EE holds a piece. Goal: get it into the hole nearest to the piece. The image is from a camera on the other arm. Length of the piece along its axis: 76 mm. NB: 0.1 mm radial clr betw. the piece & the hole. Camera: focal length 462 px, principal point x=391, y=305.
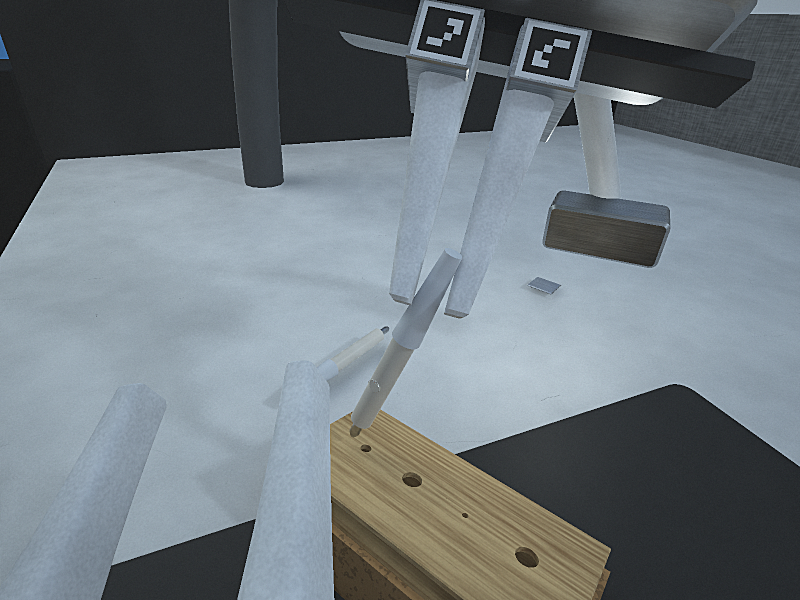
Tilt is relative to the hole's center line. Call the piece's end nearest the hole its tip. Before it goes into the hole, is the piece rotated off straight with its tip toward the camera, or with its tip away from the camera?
It's rotated with its tip away from the camera.
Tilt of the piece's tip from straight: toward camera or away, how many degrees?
Away, 9.7°
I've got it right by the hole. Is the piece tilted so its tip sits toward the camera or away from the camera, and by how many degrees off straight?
Tip away from the camera, 9.7°
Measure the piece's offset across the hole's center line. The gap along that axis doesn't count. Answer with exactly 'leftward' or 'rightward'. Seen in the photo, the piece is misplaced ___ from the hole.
leftward
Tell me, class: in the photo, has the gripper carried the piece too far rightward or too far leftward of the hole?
It has carried it too far leftward.
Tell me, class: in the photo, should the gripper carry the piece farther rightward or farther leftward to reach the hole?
It should carry it farther rightward.
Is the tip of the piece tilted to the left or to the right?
The tip is tilted to the left.
